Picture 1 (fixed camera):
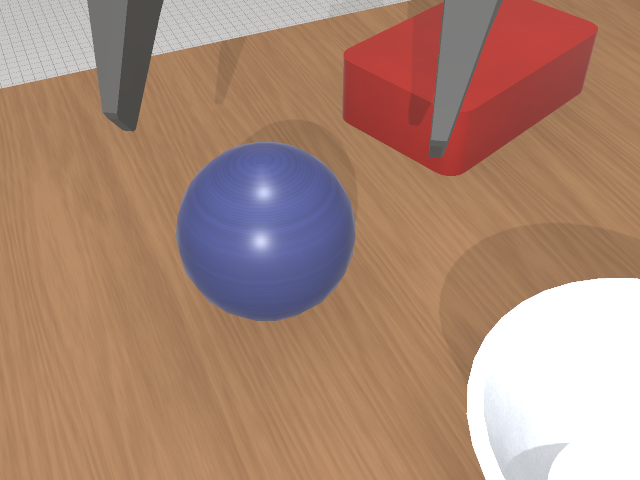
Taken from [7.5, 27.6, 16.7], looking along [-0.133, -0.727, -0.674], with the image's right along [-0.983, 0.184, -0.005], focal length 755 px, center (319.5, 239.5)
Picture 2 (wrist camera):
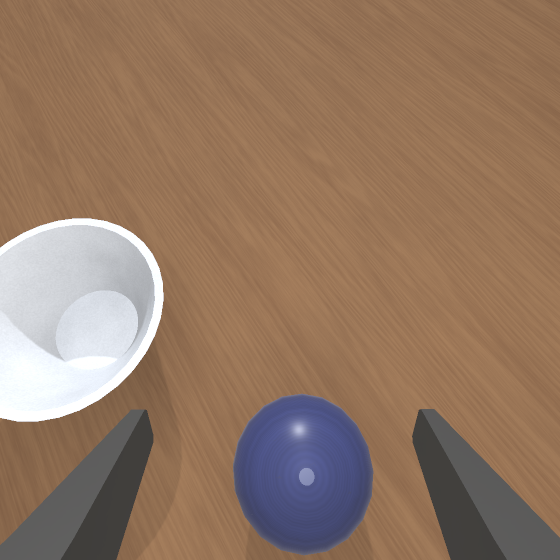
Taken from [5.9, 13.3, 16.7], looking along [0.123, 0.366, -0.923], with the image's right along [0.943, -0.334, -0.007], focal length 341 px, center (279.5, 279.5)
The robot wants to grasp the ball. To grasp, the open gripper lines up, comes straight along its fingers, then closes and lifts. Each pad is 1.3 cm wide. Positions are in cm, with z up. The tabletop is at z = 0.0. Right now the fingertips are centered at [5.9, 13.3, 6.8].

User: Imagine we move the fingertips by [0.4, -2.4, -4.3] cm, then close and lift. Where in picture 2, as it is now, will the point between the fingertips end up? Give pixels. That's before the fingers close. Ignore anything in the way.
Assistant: [314, 488]

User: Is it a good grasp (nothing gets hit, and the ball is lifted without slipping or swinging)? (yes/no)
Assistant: yes

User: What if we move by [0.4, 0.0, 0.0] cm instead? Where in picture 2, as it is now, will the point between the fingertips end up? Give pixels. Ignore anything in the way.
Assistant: [295, 418]

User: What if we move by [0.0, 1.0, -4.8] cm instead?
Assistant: [274, 398]

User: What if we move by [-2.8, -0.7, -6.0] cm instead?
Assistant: [223, 464]
